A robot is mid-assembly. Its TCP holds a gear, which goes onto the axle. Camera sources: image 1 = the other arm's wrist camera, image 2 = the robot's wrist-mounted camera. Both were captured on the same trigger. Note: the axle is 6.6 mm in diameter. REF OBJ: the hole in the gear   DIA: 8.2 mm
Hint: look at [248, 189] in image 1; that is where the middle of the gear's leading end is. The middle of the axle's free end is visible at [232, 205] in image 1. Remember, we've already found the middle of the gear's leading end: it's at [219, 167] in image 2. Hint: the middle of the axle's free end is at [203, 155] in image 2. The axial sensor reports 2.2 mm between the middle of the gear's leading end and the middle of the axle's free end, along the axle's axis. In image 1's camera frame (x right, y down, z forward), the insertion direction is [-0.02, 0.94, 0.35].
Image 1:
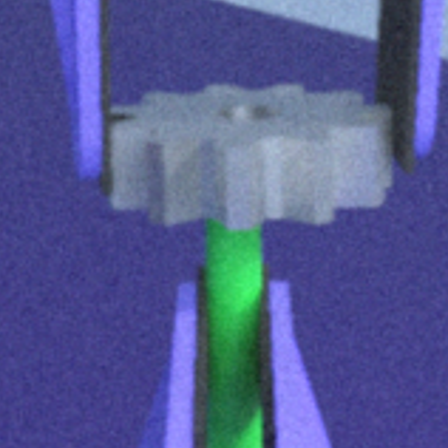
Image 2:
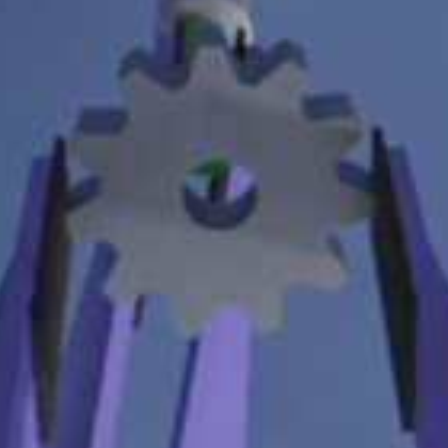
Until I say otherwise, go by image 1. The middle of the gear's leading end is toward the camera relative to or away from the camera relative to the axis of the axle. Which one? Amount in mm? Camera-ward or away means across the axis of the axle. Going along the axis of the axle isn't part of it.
Toward, 0.2 mm
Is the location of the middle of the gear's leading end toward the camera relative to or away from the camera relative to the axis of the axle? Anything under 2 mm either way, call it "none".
none
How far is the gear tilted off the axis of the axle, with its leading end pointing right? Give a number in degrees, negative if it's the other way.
+1
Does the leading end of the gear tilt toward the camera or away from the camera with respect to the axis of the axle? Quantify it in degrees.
Toward, 7 degrees
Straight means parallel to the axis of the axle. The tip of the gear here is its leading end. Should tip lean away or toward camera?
away
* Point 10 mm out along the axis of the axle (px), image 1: [232, 126]
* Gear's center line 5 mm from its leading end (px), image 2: [219, 182]
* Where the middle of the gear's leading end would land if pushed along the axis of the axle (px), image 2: [218, 159]
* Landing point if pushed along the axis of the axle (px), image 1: [248, 206]
